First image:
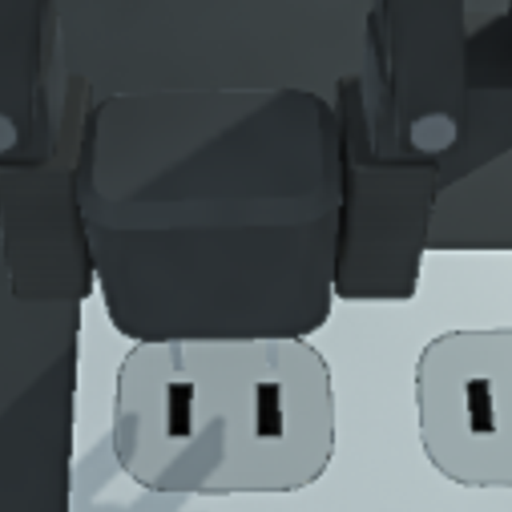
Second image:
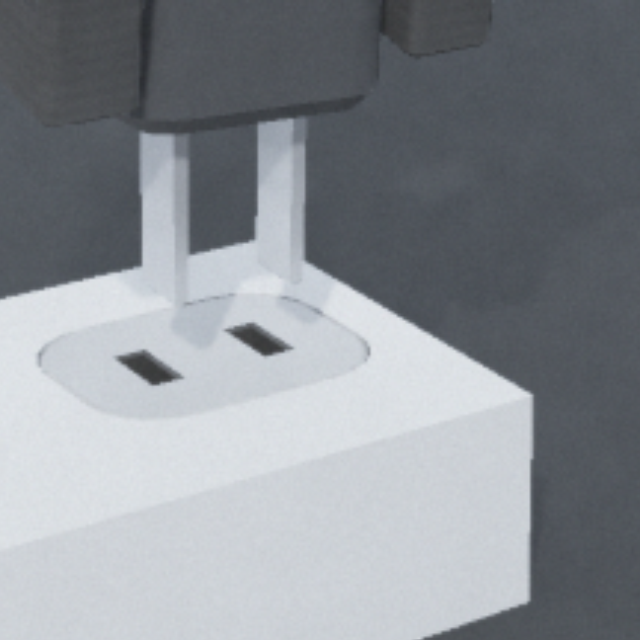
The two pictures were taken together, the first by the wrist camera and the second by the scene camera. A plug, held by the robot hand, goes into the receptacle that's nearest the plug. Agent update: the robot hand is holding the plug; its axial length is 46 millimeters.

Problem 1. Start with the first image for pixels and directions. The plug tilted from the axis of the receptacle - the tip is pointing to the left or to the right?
right

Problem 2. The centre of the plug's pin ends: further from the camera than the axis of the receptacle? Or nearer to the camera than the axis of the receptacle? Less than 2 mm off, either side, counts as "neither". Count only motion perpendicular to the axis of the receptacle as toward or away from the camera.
further

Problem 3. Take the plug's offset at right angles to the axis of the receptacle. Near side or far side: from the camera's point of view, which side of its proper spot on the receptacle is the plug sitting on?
Far side

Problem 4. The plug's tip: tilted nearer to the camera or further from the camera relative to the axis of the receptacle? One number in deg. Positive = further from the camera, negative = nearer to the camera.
-1
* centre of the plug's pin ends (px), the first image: (225, 350)
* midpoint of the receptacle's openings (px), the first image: (224, 410)
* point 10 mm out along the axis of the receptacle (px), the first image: (224, 381)
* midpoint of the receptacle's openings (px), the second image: (204, 353)
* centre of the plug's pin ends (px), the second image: (223, 284)
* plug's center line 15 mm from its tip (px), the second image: (223, 134)
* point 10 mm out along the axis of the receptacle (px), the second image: (198, 259)
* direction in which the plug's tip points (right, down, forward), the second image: [-0.07, 0.85, 0.52]
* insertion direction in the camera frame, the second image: [-0.02, 0.85, 0.53]
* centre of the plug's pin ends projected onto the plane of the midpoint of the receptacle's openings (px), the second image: (227, 370)
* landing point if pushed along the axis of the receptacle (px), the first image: (225, 378)

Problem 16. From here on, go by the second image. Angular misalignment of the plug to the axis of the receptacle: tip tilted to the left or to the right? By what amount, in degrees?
3° left
